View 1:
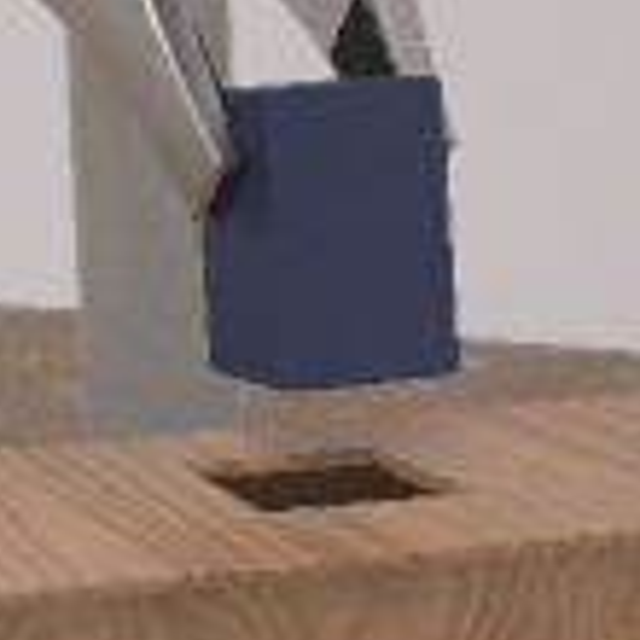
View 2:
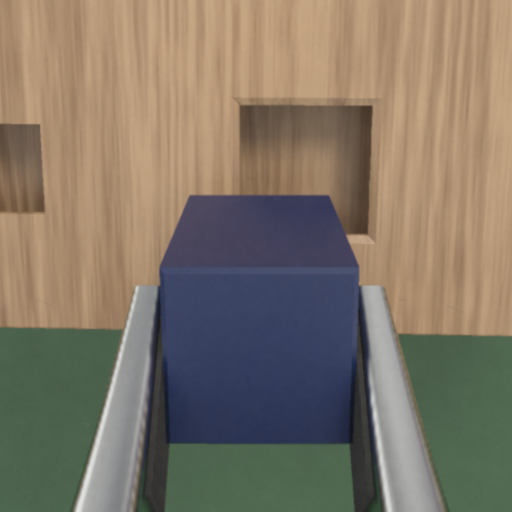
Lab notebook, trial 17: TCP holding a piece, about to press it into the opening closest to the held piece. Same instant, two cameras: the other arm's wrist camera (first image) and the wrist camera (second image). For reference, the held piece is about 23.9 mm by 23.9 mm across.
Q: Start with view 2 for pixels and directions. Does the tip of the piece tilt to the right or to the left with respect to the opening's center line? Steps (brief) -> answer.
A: Tip at (259, 259)
30 mm back along its center line: (259, 332)
If it were straight, that would be at (253, 322)
The difference has a component of 6.0 px to the right
At about 7.48 px/mm, that's 6.0 / 7.48 = 0.8 mm
Its rear end leans asin(0.8 / 30) = 2° that way, so its tip points to the left
So: Left

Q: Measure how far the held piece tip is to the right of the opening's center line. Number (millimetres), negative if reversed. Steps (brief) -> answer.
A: Tip at (259, 259), opening at (304, 172)
Gap along the axis ≈ 10.2 mm
Pushed straight in, it lands at (260, 244)
Its miss has a component of 43.5 px to the left
Scale that way ≈ 5.3 px/mm
Offset = 43.5 / 5.3 = 8.2 mm
So: -8.2

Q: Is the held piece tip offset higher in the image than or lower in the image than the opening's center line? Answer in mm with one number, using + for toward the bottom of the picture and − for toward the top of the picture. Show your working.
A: Tip at (259, 259), opening at (304, 172)
Gap along the axis ≈ 10.2 mm
Pushed straight in, it lands at (260, 244)
Its miss has a component of 73.0 px toward the bottom of the picture
Scale that way ≈ 5.18 px/mm
Offset = 73.0 / 5.18 = 14.1 mm
So: 14.1

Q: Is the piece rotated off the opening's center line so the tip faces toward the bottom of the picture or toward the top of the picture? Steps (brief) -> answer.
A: Tip at (259, 259)
30 mm back along its center line: (259, 332)
If it were straight, that would be at (253, 322)
The difference has a component of 10.0 px toward the bottom of the picture
At about 7.05 px/mm, that's 10.0 / 7.05 = 1.4 mm
Its rear end leans asin(1.4 / 30) = 3° that way, so its tip points toward the top of the picture
So: Up
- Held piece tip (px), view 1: (331, 373)
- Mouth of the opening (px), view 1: (322, 478)
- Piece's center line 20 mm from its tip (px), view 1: (321, 221)
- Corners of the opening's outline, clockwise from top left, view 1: (191, 466), (369, 450), (462, 490), (271, 509)
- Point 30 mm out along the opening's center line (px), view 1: (317, 238)
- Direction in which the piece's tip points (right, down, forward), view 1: [0.08, 1.00, 0.05]
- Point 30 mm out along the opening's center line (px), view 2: (313, 204)
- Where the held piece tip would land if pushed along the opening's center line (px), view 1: (333, 449)

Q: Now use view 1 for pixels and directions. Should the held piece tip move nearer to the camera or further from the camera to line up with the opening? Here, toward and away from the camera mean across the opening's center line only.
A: Nearer

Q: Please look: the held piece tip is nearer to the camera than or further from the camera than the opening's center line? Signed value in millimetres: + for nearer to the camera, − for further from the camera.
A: -16.3

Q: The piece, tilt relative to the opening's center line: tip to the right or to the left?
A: Right
